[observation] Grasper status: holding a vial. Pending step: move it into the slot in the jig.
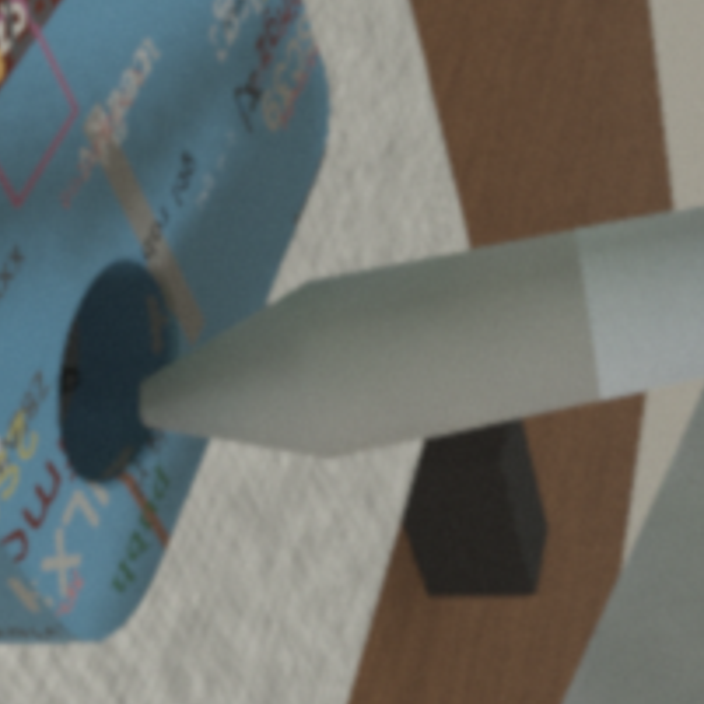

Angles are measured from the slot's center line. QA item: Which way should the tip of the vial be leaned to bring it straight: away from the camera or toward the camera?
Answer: The tip should be leaned 11° away from the camera.
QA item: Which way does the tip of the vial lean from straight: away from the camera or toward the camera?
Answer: The tip leans 11° toward the camera.
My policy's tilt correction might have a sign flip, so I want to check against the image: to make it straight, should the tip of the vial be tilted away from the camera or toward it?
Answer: The tip should be tilted away from the camera.
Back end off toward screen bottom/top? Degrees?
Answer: Toward screen top, 11°
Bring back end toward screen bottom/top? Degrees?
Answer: Toward screen bottom, 11°
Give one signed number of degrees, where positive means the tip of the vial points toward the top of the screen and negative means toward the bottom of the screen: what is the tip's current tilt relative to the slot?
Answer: -11
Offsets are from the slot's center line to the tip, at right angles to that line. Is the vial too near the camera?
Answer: No
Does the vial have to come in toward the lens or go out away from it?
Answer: in
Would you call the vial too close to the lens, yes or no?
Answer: No
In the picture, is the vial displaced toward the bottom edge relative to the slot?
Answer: Yes
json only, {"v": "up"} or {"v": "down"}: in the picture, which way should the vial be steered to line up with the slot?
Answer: {"v": "up"}
